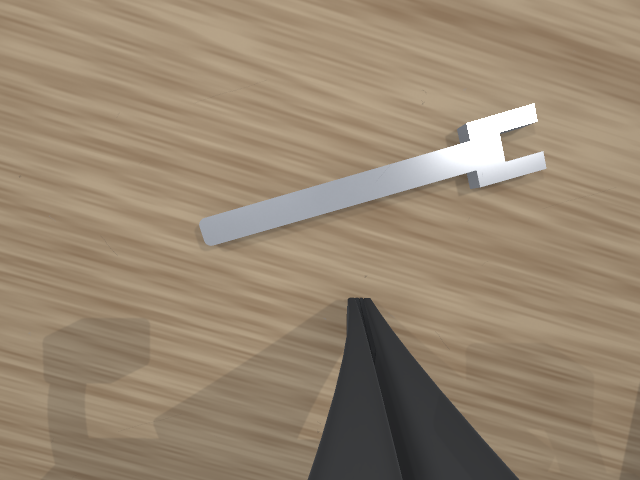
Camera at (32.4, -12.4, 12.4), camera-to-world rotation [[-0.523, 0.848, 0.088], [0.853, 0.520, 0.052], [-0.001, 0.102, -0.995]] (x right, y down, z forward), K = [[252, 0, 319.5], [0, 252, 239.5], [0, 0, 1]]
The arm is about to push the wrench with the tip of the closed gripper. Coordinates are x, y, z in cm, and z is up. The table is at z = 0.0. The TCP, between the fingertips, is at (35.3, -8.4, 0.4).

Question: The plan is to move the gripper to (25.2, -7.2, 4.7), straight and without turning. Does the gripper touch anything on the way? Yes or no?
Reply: No

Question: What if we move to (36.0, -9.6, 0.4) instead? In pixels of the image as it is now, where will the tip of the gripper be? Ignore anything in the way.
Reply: (330, 306)

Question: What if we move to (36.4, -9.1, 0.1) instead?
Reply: (334, 316)

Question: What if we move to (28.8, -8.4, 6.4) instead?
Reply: (548, 170)

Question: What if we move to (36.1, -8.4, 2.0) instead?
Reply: (353, 336)
